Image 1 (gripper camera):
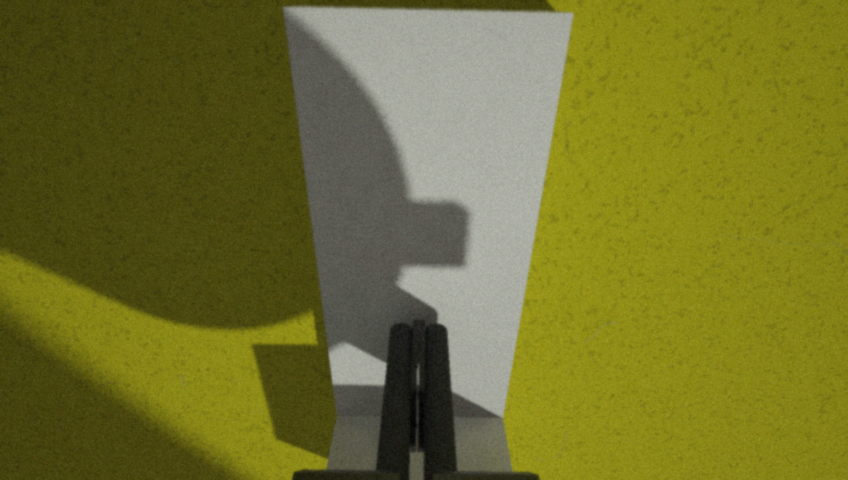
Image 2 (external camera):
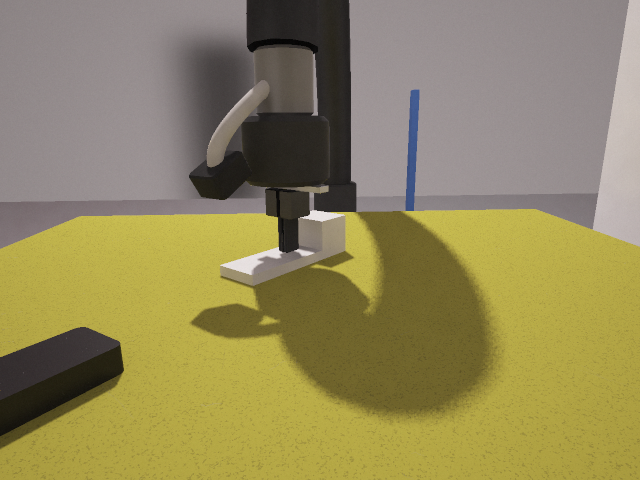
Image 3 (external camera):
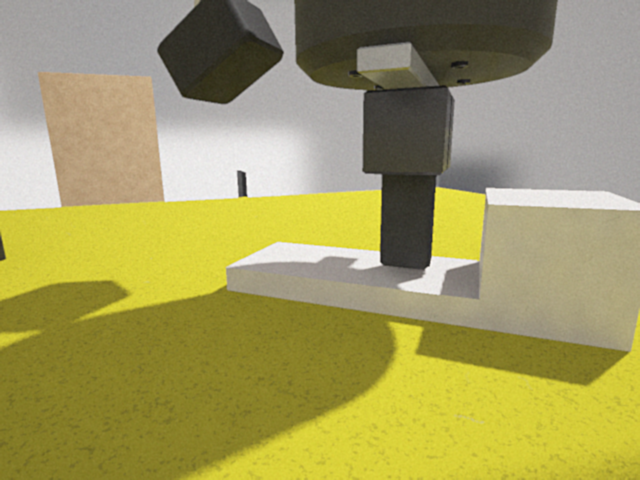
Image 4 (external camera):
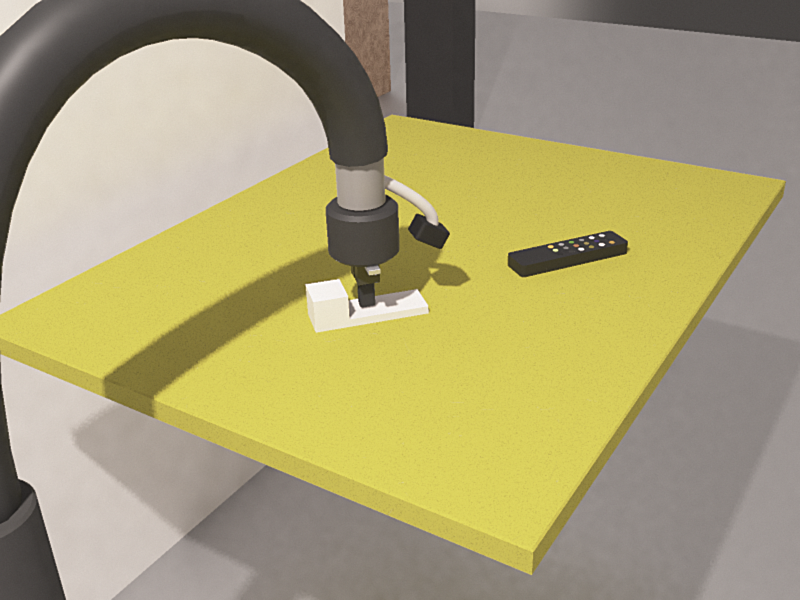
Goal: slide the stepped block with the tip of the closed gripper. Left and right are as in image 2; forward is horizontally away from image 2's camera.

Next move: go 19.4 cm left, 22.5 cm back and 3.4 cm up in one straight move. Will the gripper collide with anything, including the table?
No
